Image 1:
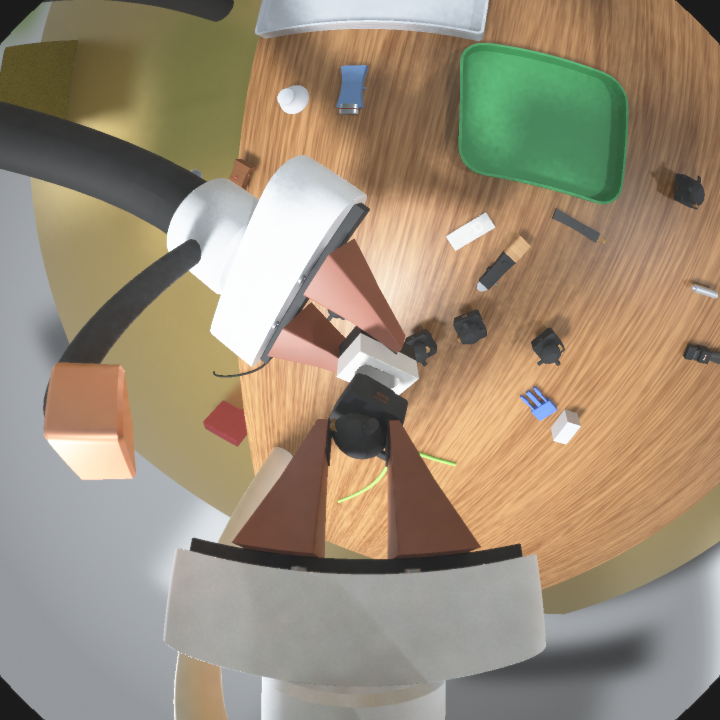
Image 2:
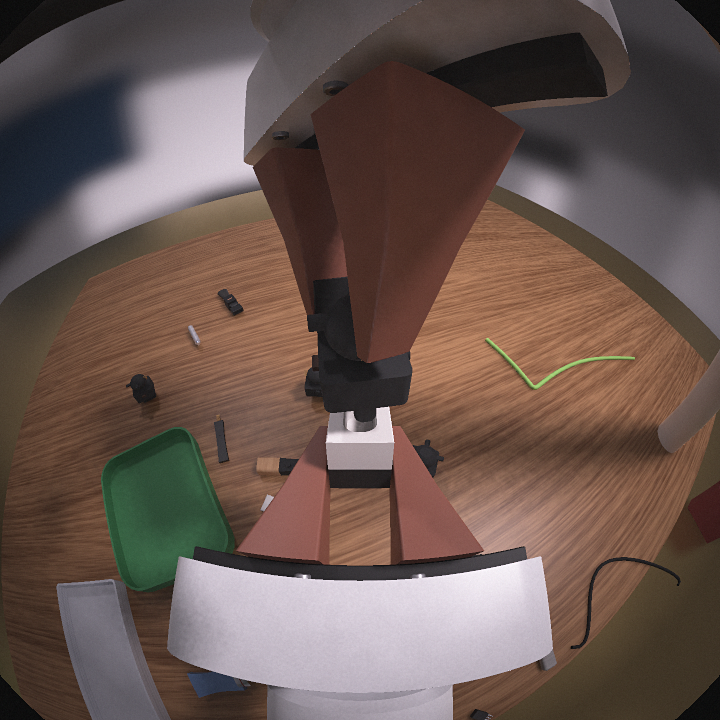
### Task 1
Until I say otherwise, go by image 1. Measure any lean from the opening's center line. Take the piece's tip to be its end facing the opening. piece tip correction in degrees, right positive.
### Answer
-14
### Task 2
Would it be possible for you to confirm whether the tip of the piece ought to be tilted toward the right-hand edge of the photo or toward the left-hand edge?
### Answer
It ought to be tilted toward the left-hand edge.
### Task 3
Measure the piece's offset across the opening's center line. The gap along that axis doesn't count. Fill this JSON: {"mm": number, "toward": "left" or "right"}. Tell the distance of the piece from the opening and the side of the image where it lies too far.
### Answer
{"mm": 1.0, "toward": "left"}
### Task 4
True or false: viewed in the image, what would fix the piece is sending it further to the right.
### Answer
True
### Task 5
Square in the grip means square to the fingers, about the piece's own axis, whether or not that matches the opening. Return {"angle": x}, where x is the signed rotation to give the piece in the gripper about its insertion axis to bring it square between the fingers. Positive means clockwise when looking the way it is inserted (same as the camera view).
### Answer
{"angle": -26}
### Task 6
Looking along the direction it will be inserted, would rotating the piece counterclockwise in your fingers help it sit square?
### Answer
Yes
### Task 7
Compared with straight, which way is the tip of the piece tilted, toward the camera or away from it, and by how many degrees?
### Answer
Away from the camera, 12°
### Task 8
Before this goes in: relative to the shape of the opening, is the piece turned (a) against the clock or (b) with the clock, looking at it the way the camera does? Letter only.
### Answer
a
